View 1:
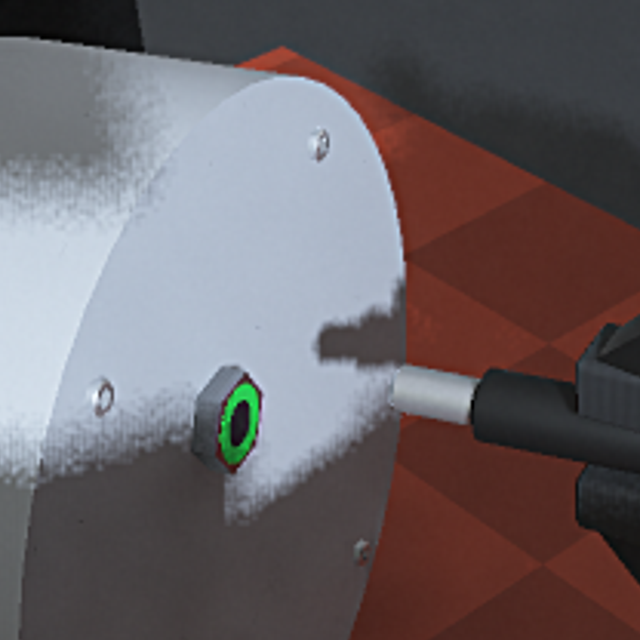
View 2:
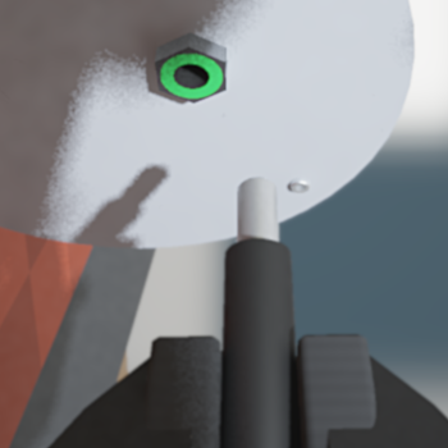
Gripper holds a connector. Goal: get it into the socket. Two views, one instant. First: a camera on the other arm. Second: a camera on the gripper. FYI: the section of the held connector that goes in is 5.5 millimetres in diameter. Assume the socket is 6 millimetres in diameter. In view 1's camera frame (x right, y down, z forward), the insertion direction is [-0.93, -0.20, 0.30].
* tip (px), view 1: [395, 386]
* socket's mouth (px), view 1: [239, 423]
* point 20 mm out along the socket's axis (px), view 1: [390, 455]
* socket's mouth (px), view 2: [191, 76]
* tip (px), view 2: [256, 184]
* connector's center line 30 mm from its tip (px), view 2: [259, 415]
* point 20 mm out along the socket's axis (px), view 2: [182, 176]
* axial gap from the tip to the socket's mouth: 21 mm
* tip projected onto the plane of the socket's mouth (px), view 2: [255, 77]
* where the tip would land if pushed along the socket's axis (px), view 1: [229, 353]

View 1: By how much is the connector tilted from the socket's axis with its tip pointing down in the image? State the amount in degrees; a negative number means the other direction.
0

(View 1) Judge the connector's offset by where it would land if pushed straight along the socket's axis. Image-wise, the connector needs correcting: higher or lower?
Lower

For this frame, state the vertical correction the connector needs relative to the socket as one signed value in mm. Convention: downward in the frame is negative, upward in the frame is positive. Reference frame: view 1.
-8 mm

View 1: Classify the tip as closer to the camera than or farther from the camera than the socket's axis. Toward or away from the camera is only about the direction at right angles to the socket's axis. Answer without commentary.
closer

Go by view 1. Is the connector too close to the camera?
Yes.

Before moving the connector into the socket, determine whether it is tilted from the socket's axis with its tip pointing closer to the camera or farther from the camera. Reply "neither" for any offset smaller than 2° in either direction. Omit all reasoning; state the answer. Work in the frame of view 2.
neither
